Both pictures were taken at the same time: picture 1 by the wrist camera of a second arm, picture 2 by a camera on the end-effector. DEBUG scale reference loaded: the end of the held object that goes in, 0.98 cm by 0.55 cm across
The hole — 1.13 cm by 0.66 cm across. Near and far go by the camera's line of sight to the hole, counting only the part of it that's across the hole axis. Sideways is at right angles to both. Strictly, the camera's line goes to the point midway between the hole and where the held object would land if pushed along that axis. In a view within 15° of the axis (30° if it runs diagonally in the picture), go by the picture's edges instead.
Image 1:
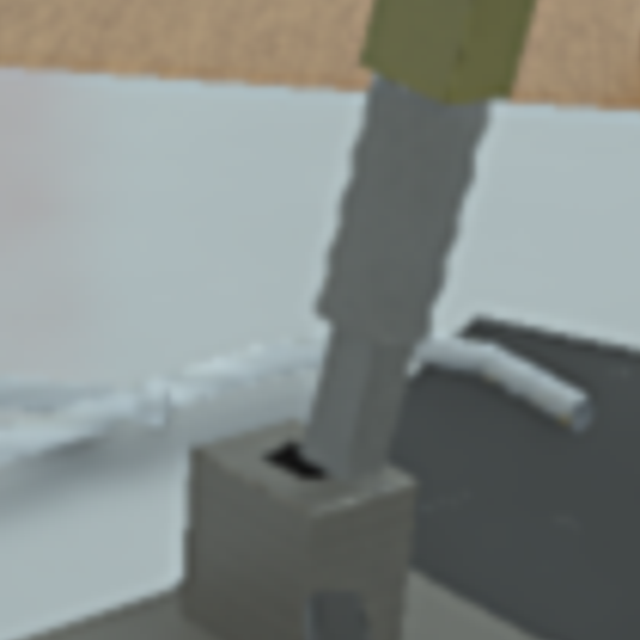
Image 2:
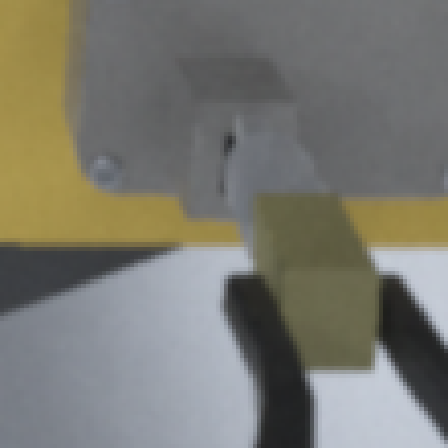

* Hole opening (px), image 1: [302, 462]
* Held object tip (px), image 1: [335, 463]
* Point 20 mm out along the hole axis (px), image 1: [314, 305]
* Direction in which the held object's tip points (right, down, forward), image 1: [-0.17, 0.89, 0.42]
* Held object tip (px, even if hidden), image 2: [251, 138]
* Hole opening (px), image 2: [243, 164]
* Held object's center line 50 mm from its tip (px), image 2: [298, 247]
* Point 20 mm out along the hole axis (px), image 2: [270, 217]
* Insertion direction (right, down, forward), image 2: [0.03, -0.41, 0.91]
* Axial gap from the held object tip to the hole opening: 2.2 mm
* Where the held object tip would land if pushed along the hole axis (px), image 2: [248, 133]
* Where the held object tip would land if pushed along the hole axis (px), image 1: [333, 480]
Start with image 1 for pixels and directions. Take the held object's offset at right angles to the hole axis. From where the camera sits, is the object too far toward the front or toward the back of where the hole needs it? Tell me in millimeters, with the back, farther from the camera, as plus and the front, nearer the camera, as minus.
-4.4 mm
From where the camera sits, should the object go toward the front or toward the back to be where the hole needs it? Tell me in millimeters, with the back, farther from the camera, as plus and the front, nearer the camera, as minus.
+4.4 mm
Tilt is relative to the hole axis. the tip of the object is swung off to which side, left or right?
left
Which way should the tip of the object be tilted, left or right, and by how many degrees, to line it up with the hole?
Right, 8.6 degrees
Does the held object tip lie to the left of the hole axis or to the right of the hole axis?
Right
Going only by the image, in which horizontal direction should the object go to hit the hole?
Leftward
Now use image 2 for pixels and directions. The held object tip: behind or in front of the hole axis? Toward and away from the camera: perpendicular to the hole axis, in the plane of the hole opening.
In front
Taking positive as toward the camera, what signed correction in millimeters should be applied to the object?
-4.9 mm
